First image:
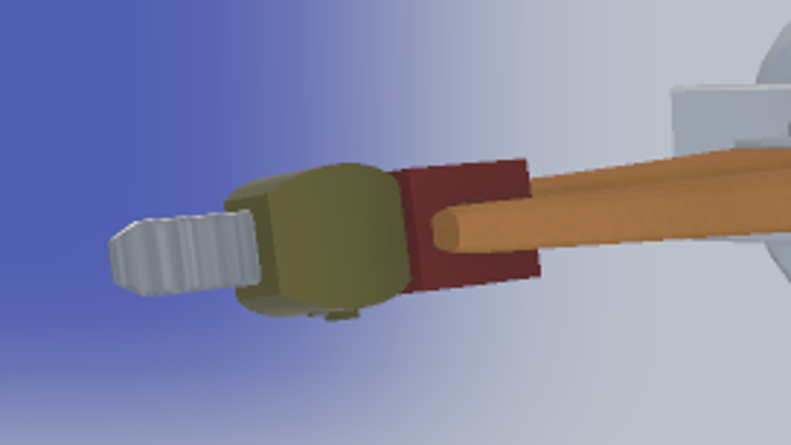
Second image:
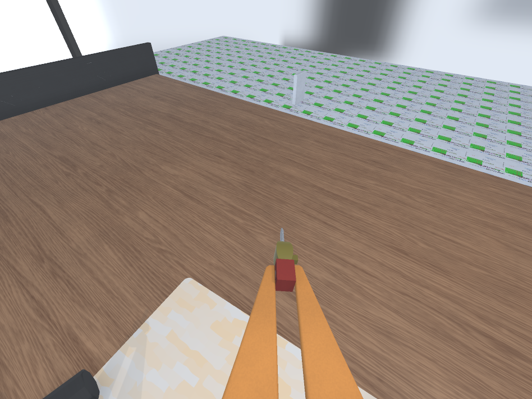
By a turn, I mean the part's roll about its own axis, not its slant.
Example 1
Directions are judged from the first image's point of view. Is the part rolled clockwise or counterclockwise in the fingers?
Counterclockwise
